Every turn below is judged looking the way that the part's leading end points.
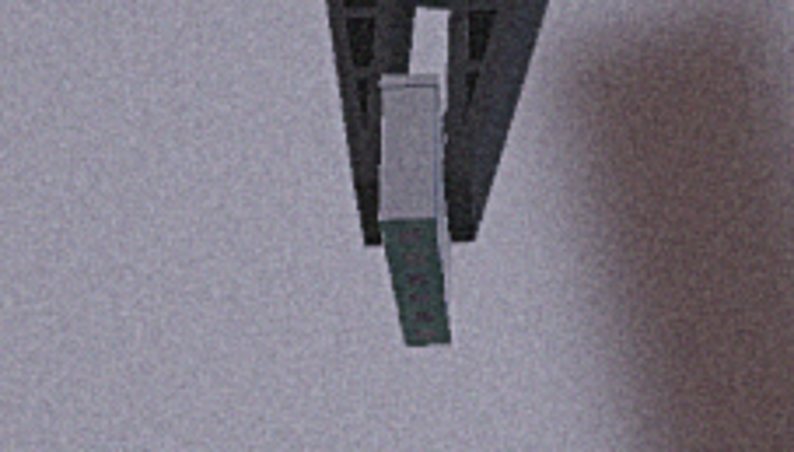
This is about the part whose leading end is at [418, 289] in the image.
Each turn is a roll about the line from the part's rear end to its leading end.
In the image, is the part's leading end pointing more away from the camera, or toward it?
Toward
